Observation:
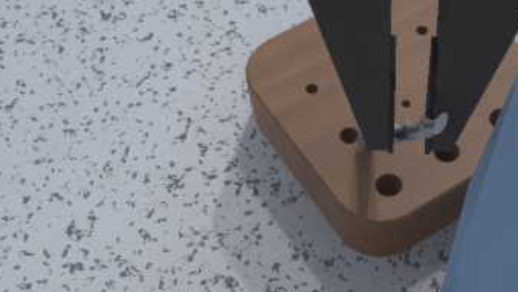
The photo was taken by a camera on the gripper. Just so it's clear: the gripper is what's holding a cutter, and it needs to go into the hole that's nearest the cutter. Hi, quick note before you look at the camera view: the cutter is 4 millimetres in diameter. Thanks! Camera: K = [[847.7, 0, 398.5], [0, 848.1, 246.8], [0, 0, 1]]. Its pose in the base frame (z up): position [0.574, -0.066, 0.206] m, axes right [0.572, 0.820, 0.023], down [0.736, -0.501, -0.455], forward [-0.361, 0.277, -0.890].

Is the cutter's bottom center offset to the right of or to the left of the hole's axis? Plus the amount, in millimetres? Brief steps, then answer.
Bottom at (365, 139), hole at (349, 135)
Gap along the axis ≈ 1.0 mm
Pushed straight in, it lands at (365, 142)
Its miss has a component of 15.7 px to the right
Scale that way ≈ 4.49 px/mm
Offset = 15.7 / 4.49 = 3.5 mm
Final answer: Right, 3.5 mm
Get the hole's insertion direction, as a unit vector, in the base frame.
[0.00, 0.00, -1.00]
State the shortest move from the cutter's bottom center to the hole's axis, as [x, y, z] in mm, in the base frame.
[-3.5, -2.0, 0.0]
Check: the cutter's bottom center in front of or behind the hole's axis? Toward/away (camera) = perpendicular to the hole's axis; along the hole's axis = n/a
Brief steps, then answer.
Bottom at (365, 139), hole at (349, 135)
Gap along the axis ≈ 1.0 mm
Pushed straight in, it lands at (365, 142)
Its miss has a component of 7.1 px toward the viewer
Scale that way ≈ 3.74 px/mm
Offset = 7.1 / 3.74 = 1.9 mm
Final answer: In front
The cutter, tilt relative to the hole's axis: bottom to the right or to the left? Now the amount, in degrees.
Left, 13 degrees
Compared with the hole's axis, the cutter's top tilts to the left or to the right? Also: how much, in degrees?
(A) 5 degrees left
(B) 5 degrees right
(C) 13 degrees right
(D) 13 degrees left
C
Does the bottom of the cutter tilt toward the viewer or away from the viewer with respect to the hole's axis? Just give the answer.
Away
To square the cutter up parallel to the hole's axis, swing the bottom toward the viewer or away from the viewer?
Toward
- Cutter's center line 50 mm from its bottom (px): (437, 124)
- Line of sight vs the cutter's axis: 14 degrees
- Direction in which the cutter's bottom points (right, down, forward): [-0.28, -0.07, 0.96]
